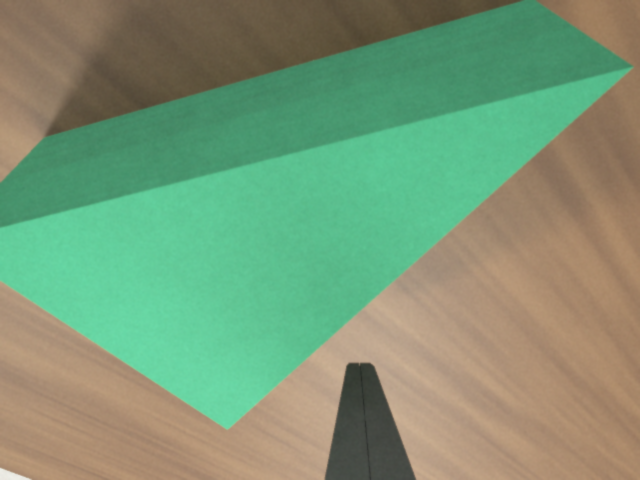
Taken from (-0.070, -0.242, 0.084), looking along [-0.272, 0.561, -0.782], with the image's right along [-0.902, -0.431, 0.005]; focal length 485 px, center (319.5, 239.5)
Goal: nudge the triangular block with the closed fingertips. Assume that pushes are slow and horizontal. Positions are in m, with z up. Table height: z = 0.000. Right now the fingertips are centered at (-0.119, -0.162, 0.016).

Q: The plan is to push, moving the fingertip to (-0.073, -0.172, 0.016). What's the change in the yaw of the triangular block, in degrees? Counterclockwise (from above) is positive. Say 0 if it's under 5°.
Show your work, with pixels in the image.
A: The push goes from (358, 371) to (175, 281).
In the image, it goes mostly left.
The center of mass is at (249, 221).
The push's line passes below the center of mass.
Pushing left, below the center of mass, turns it clockwise.
Answer: -35

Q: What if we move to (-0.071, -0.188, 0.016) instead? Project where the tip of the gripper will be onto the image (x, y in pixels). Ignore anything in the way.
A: (183, 215)

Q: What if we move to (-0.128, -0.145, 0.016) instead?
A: (360, 418)

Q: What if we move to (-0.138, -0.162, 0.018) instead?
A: (429, 396)

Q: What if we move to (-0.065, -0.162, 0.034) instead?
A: (86, 376)
